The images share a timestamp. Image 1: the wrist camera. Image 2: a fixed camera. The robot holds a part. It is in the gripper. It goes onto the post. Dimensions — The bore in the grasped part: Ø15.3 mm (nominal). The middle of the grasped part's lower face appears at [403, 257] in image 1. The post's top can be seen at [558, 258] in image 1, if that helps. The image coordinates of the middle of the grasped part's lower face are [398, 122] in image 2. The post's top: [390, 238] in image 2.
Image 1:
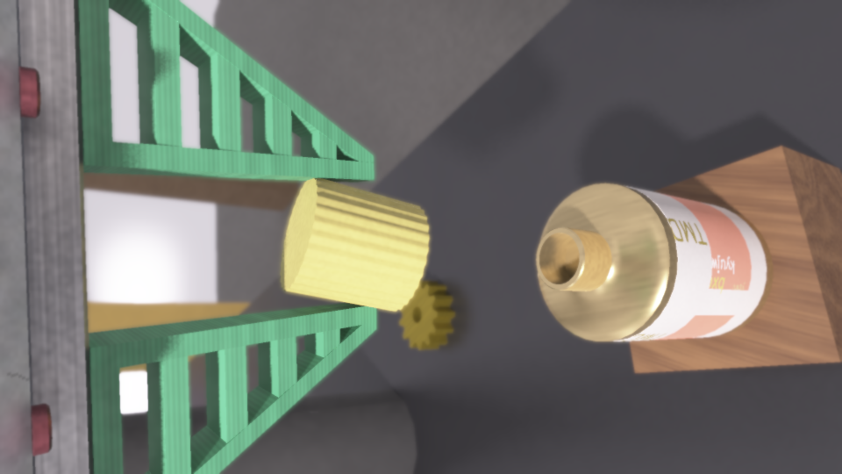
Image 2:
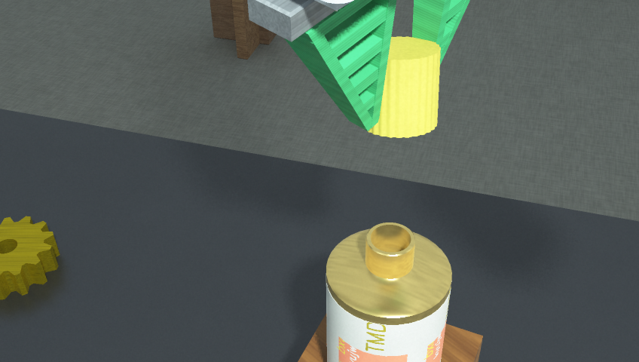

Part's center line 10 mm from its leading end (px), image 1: [350, 245]
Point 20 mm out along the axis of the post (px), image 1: [490, 252]
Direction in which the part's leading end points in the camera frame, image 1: [0.88, 0.23, 0.42]
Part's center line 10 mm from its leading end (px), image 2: [399, 84]
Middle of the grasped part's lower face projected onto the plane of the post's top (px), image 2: [390, 244]
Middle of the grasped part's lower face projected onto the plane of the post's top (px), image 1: [563, 268]
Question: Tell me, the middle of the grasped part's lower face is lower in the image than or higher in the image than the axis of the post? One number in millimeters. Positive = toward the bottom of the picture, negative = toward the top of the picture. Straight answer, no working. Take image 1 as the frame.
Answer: +2.2
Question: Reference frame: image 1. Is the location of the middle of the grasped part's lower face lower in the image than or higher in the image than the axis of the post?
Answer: Lower
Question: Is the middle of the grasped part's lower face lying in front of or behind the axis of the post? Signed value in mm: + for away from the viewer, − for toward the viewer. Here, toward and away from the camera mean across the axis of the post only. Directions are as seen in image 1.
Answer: -1.6
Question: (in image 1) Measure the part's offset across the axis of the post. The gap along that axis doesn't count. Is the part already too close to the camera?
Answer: Yes
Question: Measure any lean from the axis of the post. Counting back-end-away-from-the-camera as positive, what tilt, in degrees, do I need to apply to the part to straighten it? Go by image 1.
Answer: -8 degrees
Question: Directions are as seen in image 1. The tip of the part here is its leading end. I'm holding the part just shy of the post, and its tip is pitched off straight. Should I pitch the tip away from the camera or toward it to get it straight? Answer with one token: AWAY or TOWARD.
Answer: AWAY
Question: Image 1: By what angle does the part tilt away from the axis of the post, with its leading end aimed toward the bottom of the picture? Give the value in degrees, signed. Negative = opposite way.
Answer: +8
